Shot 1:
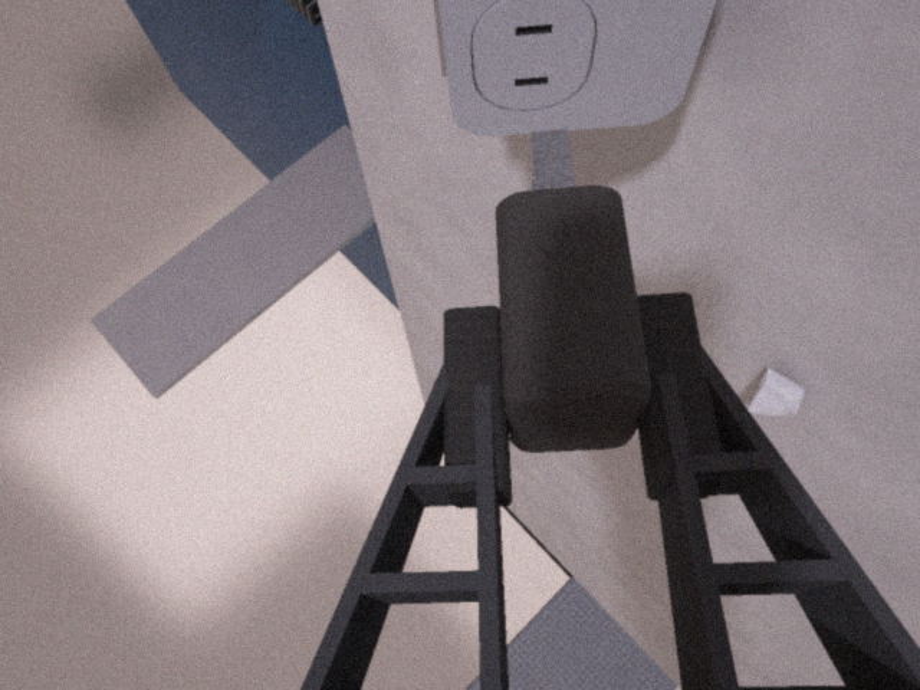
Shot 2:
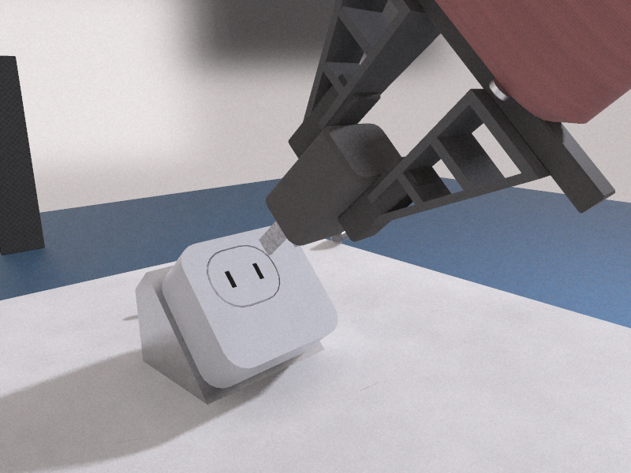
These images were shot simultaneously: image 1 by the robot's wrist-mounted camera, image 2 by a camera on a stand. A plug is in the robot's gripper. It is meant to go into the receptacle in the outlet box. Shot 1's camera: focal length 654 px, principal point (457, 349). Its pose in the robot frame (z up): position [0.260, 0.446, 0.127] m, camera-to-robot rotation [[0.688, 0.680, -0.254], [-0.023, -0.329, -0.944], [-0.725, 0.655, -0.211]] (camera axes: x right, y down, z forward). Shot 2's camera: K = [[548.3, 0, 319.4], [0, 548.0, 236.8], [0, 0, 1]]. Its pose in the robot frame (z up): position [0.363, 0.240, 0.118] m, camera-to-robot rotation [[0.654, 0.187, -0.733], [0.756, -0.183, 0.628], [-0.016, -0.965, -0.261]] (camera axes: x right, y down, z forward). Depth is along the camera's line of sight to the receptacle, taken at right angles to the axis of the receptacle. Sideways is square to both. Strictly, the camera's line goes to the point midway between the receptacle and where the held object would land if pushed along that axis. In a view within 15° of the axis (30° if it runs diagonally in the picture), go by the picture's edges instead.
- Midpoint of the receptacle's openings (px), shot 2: (244, 275)

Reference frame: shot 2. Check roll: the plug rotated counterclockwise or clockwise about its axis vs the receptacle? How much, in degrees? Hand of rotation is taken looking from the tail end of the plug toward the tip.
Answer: 2° counterclockwise
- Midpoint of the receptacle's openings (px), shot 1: (532, 57)

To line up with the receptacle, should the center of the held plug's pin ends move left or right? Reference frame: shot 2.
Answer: Left

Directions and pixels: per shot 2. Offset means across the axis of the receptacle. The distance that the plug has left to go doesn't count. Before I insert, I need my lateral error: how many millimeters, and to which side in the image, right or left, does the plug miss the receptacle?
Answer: 1.1 mm, right
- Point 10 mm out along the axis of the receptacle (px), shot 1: (536, 97)
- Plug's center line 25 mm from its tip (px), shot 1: (560, 276)
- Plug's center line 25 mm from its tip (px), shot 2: (318, 201)

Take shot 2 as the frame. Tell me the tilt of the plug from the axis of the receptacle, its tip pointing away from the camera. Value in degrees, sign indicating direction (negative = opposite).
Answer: -3

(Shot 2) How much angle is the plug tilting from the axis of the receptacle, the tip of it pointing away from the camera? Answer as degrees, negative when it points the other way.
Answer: -3

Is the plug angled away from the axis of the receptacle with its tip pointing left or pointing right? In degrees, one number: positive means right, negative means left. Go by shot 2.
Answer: -1
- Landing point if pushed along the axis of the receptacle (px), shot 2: (247, 276)
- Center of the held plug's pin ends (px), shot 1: (548, 157)

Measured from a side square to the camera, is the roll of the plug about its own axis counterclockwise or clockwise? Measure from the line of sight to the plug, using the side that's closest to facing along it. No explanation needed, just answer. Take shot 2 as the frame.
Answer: Clockwise
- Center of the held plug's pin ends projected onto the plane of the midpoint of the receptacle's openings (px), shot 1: (537, 54)
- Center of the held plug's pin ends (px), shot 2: (278, 243)
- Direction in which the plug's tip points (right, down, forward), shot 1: [-0.01, -0.90, 0.43]
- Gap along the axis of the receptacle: 2.46 cm

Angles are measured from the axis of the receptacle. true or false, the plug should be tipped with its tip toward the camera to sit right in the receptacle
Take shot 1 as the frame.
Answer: true
